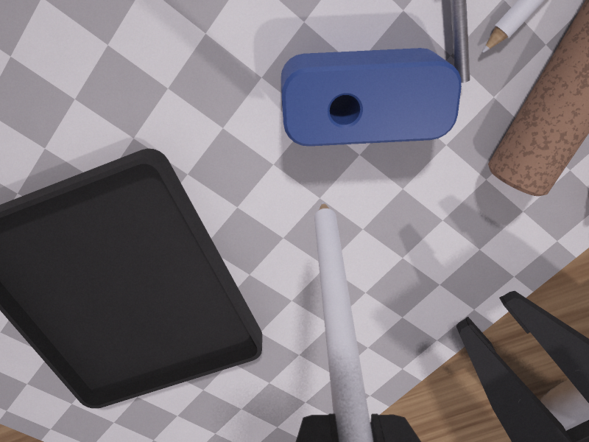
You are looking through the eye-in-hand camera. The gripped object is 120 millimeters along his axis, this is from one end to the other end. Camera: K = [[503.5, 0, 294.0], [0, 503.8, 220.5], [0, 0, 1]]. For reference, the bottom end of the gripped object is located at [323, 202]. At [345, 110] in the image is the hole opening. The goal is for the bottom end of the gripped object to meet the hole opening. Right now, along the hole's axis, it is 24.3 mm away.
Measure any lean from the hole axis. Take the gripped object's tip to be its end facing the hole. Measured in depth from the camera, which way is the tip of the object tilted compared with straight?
Toward the camera
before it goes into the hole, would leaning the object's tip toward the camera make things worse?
yes
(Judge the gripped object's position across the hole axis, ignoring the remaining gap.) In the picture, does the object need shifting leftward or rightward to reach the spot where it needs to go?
It needs shifting rightward.
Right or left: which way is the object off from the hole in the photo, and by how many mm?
Left, 17.7 mm
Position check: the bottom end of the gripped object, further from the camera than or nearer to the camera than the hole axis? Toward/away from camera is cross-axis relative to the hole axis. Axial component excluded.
Further
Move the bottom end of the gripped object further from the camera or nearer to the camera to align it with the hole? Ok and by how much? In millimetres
23.5 mm nearer
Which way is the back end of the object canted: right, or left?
It's canted left.
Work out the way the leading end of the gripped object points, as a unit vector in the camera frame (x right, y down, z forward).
[-0.02, -0.55, 0.84]
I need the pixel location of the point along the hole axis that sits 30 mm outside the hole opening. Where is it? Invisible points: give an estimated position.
[356, 137]
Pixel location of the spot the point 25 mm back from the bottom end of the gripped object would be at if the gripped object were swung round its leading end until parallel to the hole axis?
[330, 237]
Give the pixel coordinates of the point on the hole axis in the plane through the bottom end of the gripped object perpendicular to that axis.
[354, 131]
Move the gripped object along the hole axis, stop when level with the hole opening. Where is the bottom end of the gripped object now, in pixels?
[318, 176]
